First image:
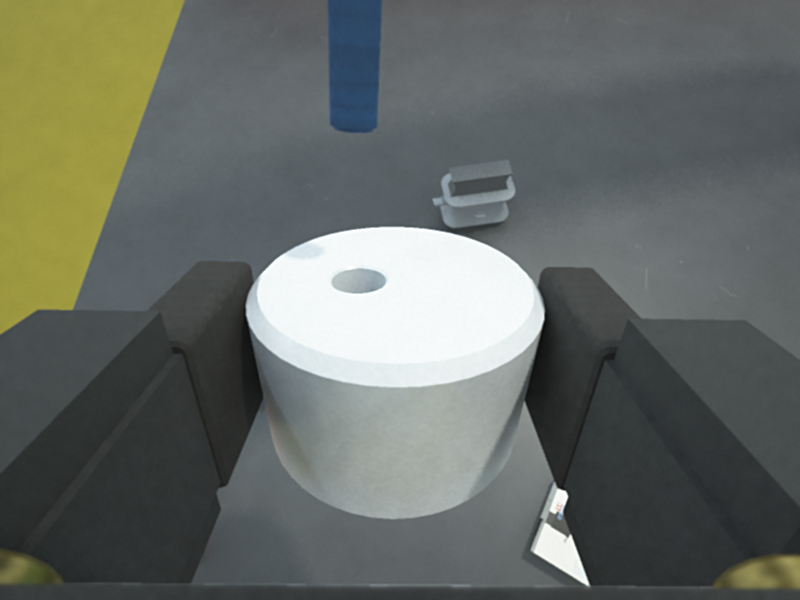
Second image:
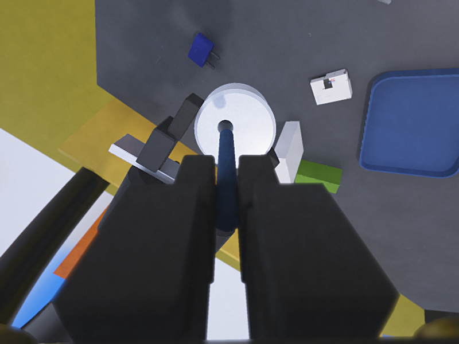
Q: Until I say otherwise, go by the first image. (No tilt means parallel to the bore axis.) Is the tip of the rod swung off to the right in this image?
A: No.
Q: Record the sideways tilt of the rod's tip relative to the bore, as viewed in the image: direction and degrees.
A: Left, 3°
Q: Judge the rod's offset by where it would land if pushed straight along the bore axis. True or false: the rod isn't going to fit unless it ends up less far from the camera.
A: True
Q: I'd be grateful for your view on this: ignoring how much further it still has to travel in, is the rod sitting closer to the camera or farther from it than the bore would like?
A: farther
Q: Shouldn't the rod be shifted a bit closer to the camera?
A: Yes
